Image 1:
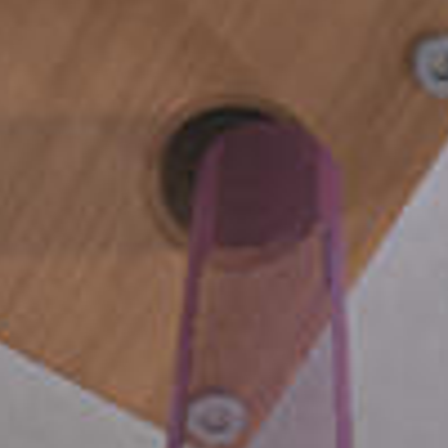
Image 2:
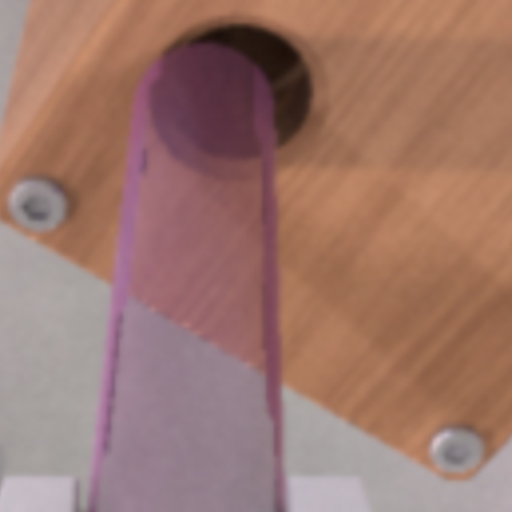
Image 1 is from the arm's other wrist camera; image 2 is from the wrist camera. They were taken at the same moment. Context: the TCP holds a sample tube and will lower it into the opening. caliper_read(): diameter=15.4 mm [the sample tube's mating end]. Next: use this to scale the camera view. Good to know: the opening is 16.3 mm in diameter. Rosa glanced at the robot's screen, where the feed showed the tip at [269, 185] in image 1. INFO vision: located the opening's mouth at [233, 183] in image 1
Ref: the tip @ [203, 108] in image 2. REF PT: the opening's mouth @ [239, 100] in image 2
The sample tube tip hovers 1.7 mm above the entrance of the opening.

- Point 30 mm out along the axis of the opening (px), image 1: [226, 280]
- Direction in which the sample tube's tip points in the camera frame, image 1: [-0.04, -0.49, 0.87]
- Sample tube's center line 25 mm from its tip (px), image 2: [199, 205]
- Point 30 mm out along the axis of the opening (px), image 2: [235, 233]
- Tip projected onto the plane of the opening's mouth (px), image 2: [204, 101]
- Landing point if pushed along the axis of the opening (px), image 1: [269, 180]
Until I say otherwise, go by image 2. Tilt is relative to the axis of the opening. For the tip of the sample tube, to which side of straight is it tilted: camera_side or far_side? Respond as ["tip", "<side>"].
["tip", "far_side"]
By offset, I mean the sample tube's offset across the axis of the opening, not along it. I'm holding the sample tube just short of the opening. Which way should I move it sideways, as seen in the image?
Right.
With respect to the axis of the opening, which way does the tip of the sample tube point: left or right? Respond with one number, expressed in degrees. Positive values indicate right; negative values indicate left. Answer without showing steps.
0
